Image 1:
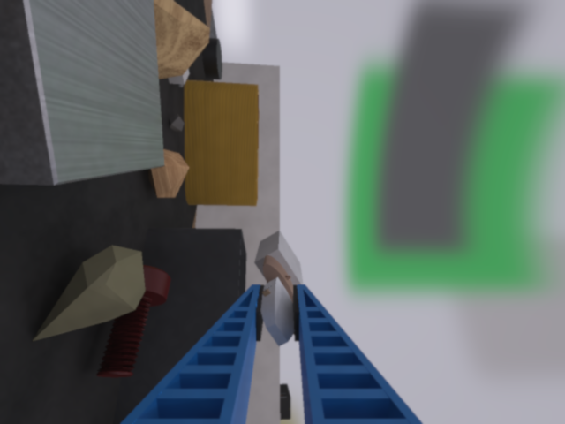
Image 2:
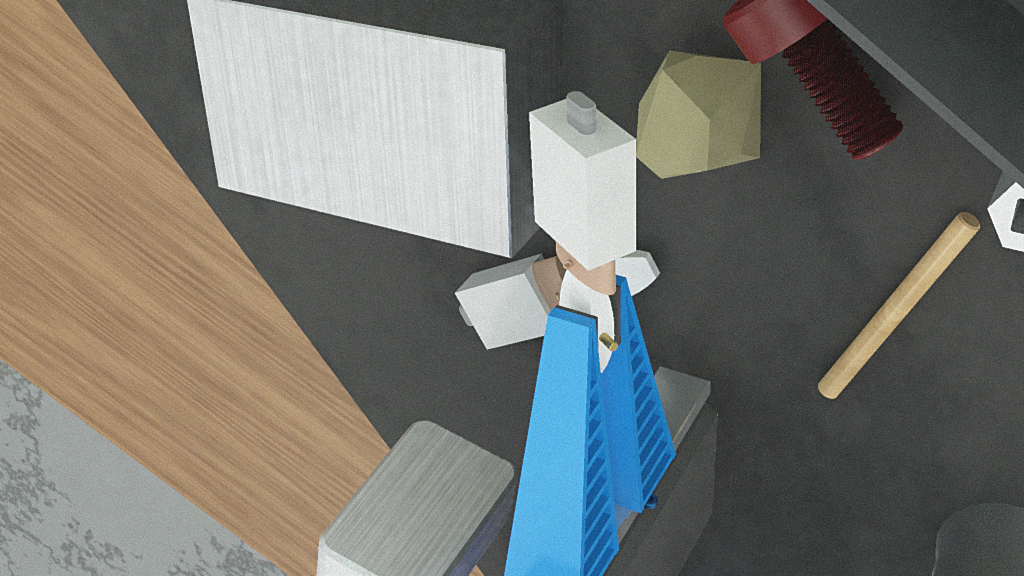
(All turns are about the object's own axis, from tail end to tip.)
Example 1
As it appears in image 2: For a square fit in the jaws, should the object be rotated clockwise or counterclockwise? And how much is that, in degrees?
counterclockwise, 31.1°
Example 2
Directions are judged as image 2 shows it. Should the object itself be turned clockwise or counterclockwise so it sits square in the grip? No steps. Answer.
counterclockwise
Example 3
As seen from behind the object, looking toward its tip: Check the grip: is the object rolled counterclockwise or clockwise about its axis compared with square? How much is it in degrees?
counterclockwise, 31.1°
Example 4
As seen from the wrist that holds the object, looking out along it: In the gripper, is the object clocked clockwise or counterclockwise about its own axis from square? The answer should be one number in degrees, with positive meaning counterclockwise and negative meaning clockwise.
31.1
